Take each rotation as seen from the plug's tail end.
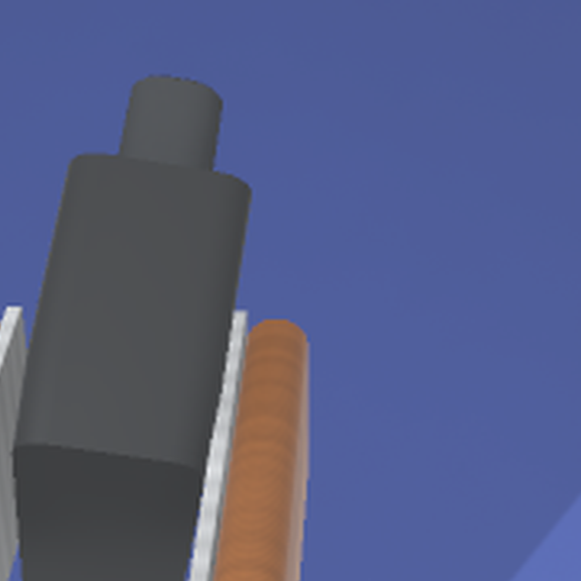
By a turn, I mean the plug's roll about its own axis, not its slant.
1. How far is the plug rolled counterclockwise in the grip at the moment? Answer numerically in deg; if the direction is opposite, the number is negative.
-9
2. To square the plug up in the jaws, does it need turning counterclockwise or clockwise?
Counterclockwise
